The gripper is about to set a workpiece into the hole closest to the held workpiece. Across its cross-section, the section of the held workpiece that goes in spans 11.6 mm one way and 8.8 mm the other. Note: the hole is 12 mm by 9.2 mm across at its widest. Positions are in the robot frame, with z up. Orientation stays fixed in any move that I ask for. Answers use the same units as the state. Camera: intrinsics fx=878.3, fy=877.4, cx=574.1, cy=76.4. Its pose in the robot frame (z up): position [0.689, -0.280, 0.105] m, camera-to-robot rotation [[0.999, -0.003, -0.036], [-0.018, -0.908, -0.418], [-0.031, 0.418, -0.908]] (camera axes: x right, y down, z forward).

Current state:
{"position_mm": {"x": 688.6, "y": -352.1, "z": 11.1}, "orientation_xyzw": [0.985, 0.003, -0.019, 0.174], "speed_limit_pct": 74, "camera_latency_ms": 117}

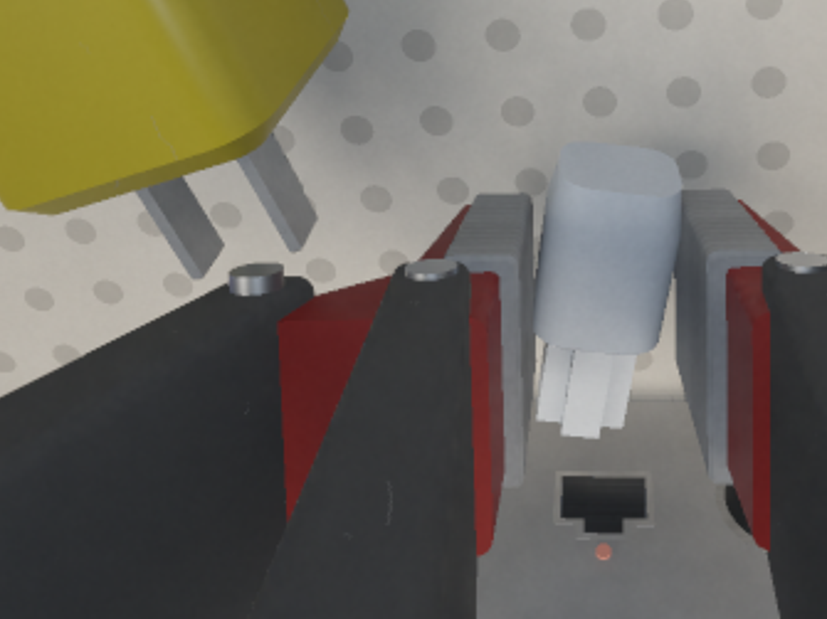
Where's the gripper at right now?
{"x": 688.6, "y": -352.1, "z": 11.1}
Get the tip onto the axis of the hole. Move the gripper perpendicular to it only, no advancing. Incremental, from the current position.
{"x": 3.3, "y": 0.0, "z": 3.4}
